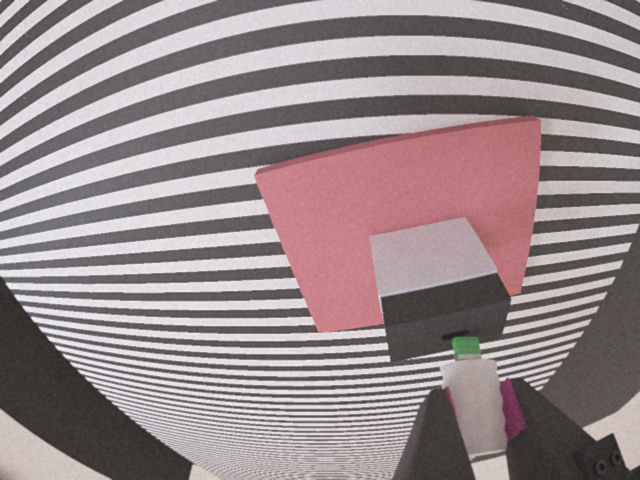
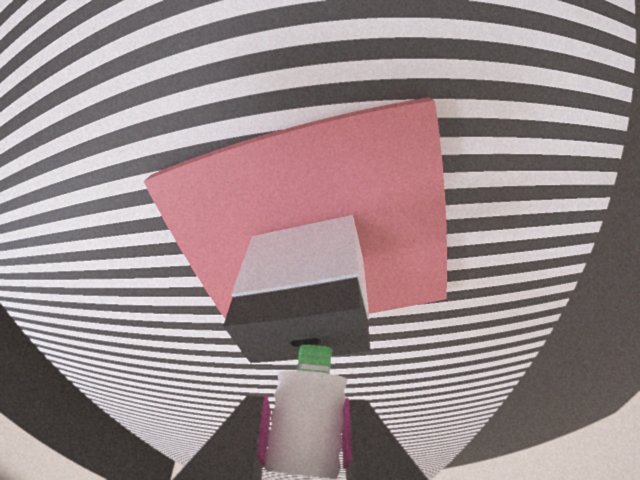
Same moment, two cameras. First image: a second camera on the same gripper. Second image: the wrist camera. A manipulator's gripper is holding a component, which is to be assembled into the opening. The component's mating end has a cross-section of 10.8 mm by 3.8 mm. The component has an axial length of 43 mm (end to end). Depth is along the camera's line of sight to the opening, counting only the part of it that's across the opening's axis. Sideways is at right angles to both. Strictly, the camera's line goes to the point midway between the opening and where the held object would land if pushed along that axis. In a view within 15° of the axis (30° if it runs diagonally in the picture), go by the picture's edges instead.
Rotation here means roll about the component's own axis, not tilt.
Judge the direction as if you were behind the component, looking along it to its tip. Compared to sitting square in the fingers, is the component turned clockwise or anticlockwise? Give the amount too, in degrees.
0.8 degrees anticlockwise
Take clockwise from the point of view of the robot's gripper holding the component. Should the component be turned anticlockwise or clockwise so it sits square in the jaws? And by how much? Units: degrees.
0.8 degrees clockwise
